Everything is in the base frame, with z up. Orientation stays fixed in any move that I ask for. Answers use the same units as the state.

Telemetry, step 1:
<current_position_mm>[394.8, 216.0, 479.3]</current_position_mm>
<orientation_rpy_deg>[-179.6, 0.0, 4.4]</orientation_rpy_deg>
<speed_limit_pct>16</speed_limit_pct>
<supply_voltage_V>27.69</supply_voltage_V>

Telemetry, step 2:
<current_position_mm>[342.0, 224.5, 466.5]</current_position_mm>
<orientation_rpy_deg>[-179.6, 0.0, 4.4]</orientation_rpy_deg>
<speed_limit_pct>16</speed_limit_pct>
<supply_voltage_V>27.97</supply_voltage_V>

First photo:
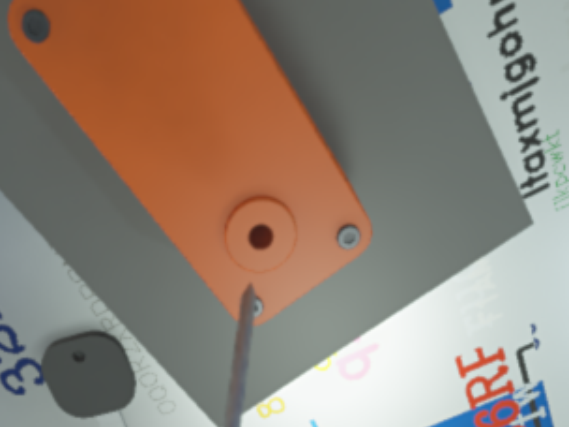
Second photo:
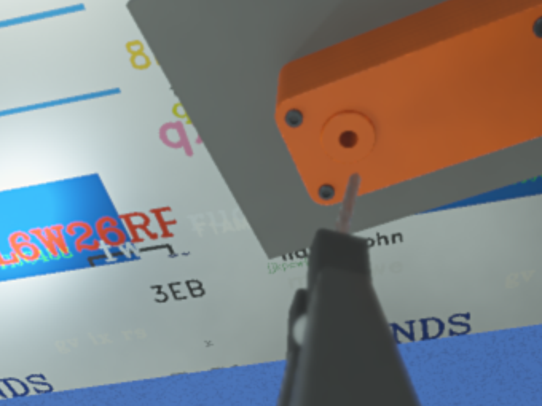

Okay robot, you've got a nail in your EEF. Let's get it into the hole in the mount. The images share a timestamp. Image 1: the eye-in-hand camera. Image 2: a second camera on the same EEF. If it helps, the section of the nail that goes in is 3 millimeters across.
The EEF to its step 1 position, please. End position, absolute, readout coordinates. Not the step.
[394.8, 216.0, 479.3]
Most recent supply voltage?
27.97 V
